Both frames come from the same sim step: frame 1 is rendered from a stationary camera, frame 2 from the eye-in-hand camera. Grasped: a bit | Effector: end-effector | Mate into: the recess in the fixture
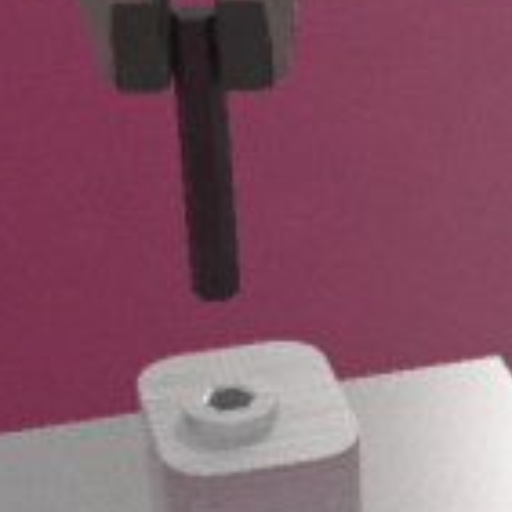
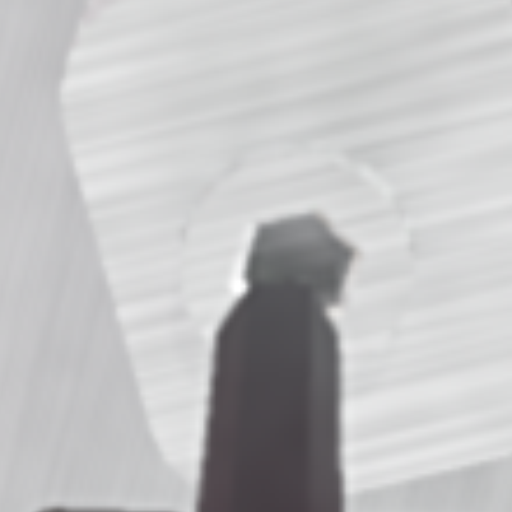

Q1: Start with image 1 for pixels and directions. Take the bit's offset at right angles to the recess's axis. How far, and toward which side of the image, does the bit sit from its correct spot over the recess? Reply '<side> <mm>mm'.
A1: left 0.8mm

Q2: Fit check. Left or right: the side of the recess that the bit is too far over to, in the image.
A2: Left

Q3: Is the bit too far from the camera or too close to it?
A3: Too far from the camera, by 2.0 mm.

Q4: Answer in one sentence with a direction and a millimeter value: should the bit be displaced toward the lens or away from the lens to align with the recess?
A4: It should be displaced 2.0 mm toward the lens.

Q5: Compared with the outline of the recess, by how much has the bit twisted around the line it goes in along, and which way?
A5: Clockwise, 17°.

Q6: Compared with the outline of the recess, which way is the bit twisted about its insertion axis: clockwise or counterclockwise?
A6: It's twisted clockwise.
